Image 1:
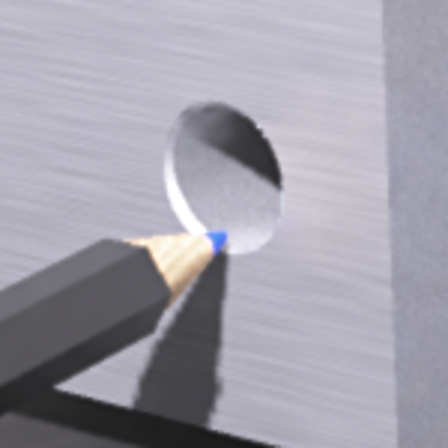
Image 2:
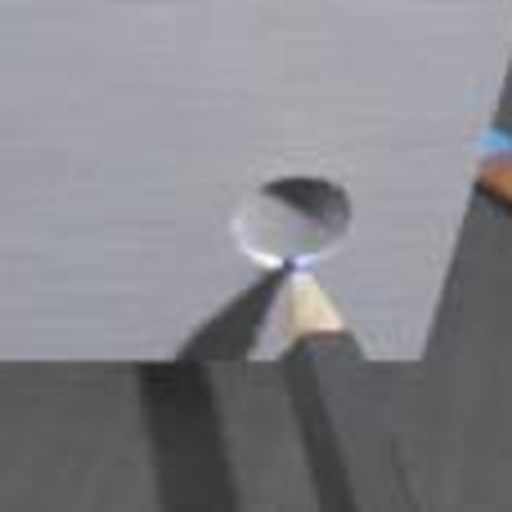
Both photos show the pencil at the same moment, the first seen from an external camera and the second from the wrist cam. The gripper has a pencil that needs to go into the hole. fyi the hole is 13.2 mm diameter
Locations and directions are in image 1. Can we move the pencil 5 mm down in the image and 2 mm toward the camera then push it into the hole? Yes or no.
No. That move goes the wrong way. Tilt the pencil's tail end 4 degrees up in the image and 5 degrees away from the camera, pivoting on its leading end. Move the pencil 5 mm up in the image and 2 mm toward the camera. Then push it straight in.
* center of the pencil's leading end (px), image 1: (223, 236)
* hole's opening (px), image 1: (223, 177)
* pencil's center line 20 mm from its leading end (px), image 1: (90, 305)
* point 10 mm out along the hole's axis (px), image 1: (149, 205)
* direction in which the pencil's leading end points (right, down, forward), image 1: [0.54, -0.29, 0.79]
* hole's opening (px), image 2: (294, 222)
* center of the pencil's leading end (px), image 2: (291, 258)
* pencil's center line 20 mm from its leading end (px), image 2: (333, 394)
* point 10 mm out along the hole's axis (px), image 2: (306, 285)
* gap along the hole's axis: 1 mm
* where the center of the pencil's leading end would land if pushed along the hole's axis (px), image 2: (290, 255)
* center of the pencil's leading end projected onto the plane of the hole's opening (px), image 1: (227, 234)
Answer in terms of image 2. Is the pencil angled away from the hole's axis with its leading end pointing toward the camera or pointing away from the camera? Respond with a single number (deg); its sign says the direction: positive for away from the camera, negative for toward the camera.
-3
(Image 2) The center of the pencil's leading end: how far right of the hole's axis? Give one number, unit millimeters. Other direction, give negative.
-1
